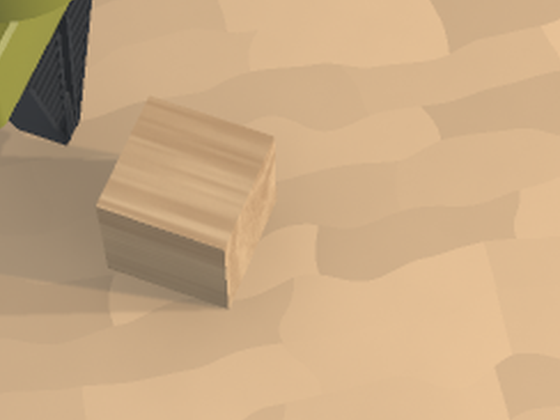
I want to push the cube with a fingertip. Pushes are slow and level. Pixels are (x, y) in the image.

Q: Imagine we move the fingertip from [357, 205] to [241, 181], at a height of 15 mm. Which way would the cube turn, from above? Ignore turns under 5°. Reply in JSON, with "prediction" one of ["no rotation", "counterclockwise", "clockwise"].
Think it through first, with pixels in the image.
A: In the image, it goes mostly left.
The center of mass is at [189, 203]. Projected to the push's height, it's at [190, 212].
The push's line passes above the center of mass.
Pushing left, above the center of mass, turns it counterclockwise.
Answer: {"prediction": "counterclockwise"}
